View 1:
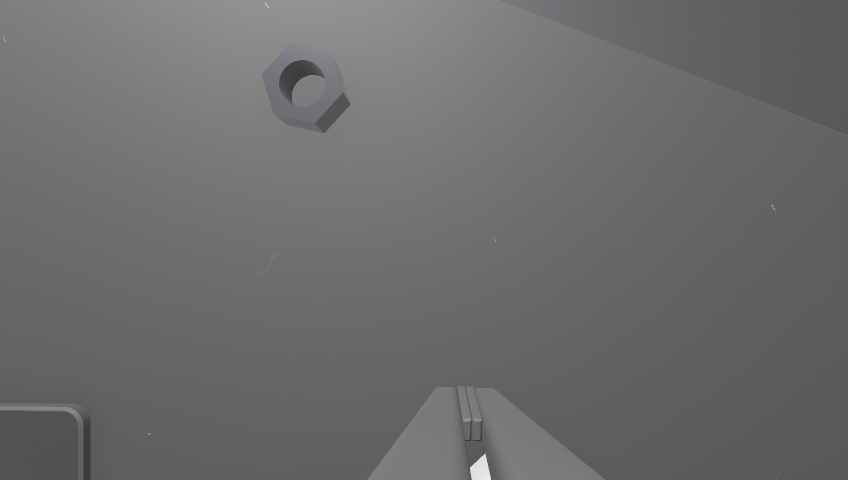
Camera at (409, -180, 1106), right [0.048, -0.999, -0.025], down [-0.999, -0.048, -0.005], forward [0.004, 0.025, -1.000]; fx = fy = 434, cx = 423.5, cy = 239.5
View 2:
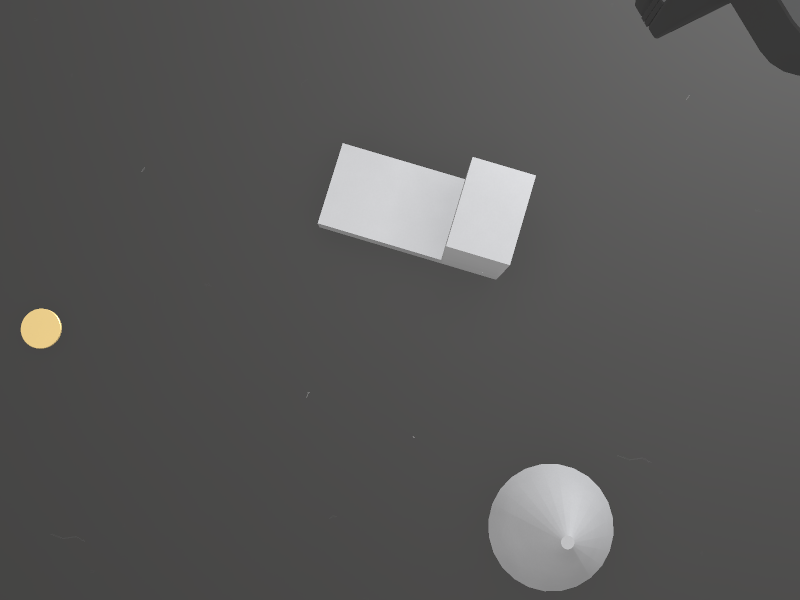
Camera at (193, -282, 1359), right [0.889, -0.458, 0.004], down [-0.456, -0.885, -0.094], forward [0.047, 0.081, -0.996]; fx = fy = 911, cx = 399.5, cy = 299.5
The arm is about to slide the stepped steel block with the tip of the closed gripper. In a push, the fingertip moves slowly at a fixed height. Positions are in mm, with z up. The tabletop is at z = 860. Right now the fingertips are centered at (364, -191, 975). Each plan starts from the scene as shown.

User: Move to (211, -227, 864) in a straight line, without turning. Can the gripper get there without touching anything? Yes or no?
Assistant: No

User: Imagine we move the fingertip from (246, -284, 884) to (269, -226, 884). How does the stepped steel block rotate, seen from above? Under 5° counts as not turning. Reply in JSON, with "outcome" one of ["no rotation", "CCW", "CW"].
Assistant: {"outcome": "CCW"}

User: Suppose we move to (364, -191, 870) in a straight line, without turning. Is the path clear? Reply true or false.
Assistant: true

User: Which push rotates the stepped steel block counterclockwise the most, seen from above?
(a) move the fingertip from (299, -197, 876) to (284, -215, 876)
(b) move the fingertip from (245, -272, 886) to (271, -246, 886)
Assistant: (b)

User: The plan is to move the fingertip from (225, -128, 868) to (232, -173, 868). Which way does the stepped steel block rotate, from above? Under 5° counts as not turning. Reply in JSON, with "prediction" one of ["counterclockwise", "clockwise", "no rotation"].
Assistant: {"prediction": "counterclockwise"}
